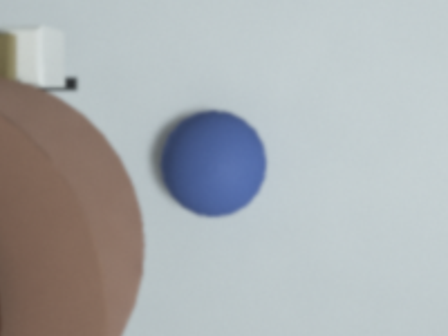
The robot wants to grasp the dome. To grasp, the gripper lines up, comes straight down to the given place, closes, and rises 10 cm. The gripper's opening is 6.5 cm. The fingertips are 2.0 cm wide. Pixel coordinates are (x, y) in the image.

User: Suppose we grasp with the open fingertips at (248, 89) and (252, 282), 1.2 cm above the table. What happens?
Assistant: It slips out of the fingers as they lift.
